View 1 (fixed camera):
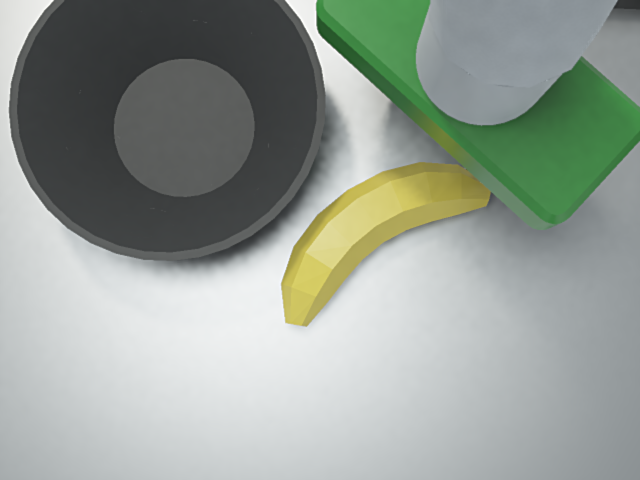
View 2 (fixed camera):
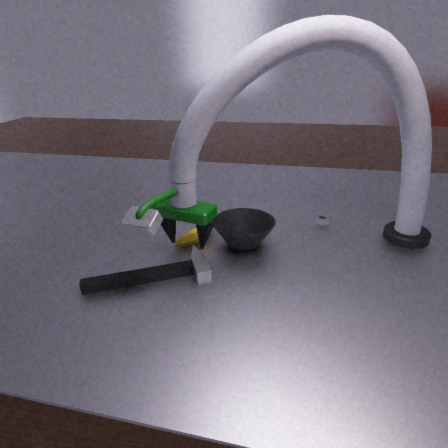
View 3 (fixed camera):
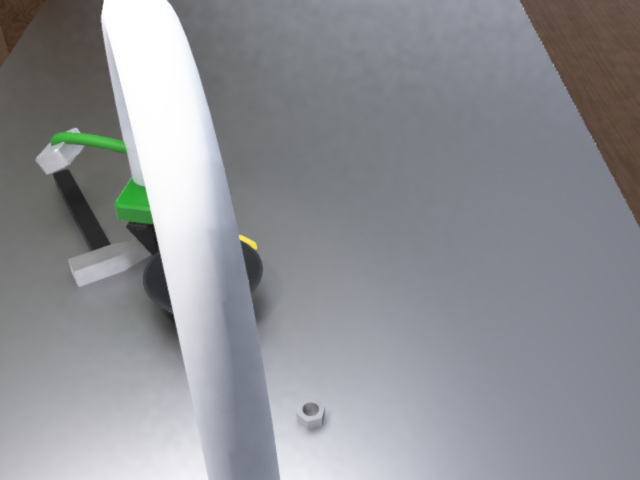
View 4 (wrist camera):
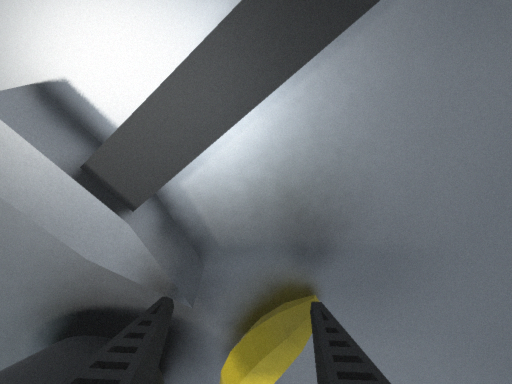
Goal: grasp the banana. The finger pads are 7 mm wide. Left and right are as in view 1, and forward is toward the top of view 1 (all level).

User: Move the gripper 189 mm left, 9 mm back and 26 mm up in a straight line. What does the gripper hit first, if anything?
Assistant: The banana
